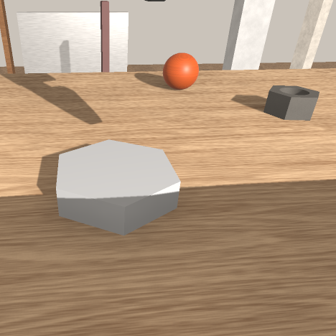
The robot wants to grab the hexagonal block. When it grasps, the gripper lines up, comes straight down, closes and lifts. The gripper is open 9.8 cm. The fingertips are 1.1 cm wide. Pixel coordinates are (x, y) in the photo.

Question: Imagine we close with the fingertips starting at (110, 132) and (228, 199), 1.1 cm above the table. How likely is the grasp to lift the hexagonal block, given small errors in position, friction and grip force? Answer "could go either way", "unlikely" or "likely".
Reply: unlikely
